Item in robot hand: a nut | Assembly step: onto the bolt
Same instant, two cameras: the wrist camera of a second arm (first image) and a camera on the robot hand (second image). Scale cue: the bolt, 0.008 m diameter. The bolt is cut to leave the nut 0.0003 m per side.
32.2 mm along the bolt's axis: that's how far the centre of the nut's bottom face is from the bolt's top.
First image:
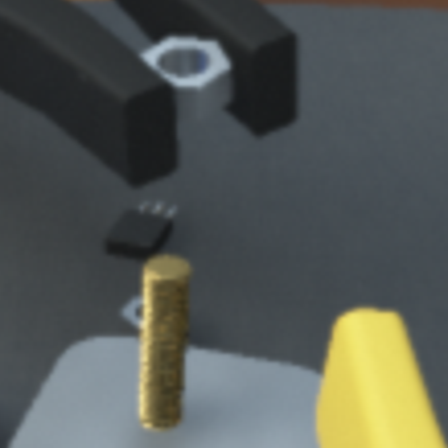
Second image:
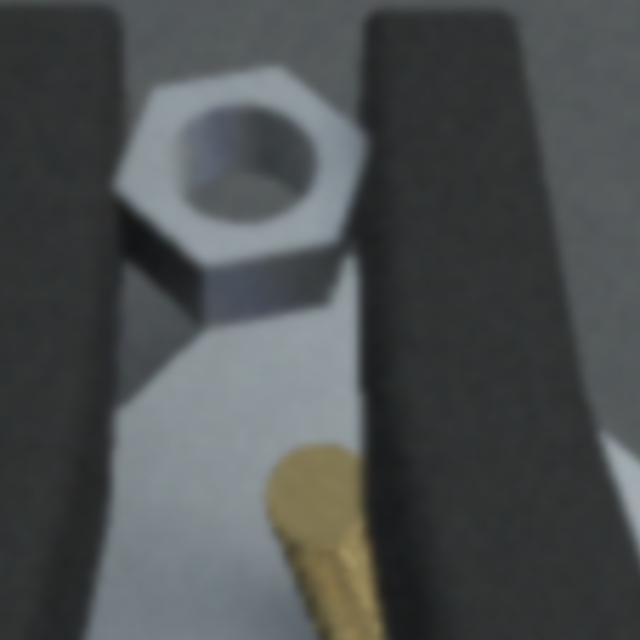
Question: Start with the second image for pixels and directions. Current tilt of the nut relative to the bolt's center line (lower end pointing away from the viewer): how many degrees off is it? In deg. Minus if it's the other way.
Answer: -3.8
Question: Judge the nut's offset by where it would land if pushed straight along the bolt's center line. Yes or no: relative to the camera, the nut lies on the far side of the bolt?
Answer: Yes
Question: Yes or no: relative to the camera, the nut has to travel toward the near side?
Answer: Yes
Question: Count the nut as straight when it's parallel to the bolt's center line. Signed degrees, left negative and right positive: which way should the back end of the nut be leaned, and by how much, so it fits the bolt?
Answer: -11.4°
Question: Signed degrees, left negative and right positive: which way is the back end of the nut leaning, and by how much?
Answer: +11.4°
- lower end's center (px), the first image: (186, 97)
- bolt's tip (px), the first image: (167, 266)
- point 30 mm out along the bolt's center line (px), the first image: (173, 102)
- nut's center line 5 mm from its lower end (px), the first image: (184, 71)
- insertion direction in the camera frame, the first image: [0.04, 0.85, 0.53]
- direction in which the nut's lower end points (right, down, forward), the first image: [0.14, 0.73, 0.67]
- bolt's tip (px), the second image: (319, 492)
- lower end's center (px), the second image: (241, 232)
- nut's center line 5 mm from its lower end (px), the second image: (242, 181)
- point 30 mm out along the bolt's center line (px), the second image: (249, 298)
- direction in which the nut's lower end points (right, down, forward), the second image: [0.00, 0.64, 0.77]
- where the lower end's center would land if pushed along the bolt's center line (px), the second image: (316, 448)
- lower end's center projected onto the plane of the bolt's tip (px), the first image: (178, 274)
